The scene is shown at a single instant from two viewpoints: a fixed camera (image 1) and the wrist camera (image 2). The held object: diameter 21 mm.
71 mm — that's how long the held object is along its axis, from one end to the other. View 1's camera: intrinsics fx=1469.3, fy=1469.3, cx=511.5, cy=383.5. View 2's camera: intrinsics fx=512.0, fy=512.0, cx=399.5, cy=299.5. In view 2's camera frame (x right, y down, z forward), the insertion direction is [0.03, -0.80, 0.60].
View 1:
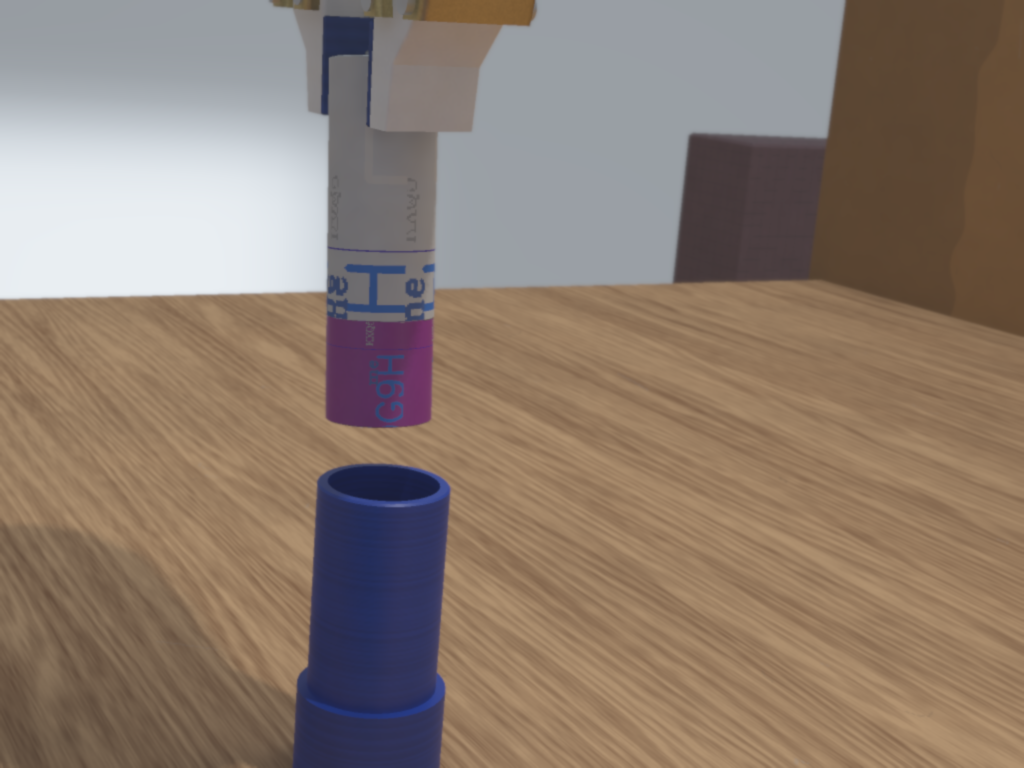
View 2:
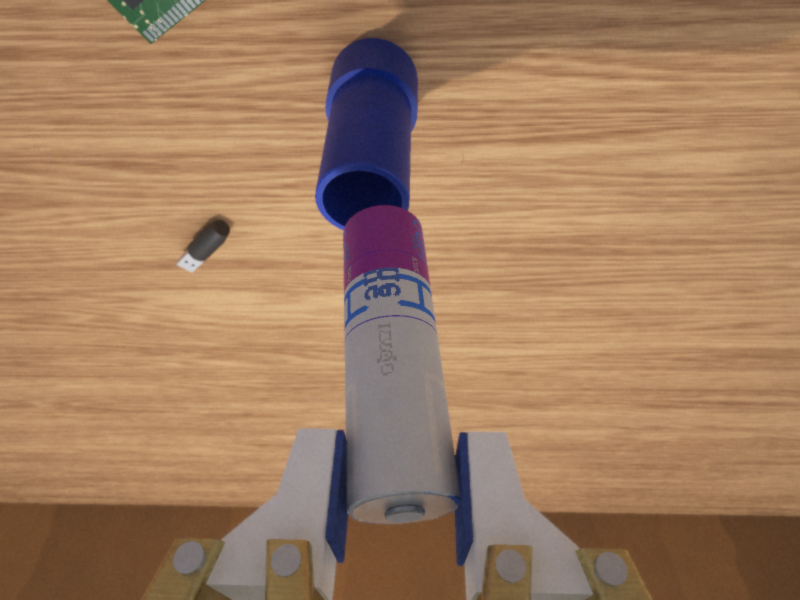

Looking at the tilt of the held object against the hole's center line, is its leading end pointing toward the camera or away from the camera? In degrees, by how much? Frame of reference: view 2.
1° away
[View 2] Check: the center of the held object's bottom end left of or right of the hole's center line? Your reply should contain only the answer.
right
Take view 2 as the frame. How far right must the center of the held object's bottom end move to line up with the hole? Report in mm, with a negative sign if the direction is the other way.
-6
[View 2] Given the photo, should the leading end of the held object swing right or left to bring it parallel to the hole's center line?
right
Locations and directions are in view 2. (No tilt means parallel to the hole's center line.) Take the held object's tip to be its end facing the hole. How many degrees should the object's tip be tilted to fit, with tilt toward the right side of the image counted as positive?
6°
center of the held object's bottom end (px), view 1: (378, 419)
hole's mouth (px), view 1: (384, 482)
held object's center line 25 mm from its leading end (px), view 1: (380, 293)
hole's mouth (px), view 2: (362, 202)
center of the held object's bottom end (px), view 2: (382, 234)
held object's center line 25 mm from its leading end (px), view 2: (388, 310)
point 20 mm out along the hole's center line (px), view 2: (356, 256)
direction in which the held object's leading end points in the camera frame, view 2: [-0.08, -0.80, 0.60]
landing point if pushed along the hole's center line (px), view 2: (384, 204)
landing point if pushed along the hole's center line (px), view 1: (375, 473)
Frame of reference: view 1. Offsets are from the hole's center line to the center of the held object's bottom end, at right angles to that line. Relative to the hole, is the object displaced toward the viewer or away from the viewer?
Away from the viewer
